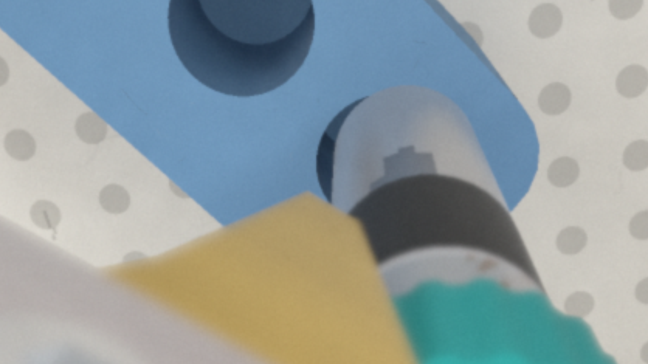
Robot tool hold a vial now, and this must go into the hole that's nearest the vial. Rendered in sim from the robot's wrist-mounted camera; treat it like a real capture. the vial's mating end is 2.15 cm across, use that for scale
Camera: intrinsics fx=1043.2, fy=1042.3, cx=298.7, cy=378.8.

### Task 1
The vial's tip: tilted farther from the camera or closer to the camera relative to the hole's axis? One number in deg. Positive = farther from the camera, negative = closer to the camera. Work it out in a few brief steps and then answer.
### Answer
If it were straight, the vial would be seen about 17° from end-on
It's seen about 15° from end-on
Its tail end leans 17 - 15 = 2° closer to the camera, so its tip points farther from the camera
So: 2

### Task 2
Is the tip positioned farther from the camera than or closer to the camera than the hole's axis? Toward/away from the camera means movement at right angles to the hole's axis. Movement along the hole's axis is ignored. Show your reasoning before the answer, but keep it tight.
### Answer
Tip at (405, 155), hole at (385, 163)
Gap along the axis ≈ 11.4 mm
Pushed straight in, it lands at (399, 135)
Its miss has a component of 22.6 px closer to the camera
Scale that way ≈ 6.02 px/mm
Offset = 22.6 / 6.02 = 3.8 mm
So: Closer

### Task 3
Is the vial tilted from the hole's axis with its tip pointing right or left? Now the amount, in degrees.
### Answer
Right, 1°

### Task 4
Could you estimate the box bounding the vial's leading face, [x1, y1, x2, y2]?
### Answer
[342, 91, 469, 216]

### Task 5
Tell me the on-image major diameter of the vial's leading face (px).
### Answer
129 px

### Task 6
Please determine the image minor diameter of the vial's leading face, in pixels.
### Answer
124 px

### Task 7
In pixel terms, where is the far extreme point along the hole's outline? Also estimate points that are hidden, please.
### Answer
(400, 226)

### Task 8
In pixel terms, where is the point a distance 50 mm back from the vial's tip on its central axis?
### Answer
(426, 274)

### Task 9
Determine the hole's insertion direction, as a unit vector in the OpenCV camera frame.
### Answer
[0.01, -0.47, 0.88]
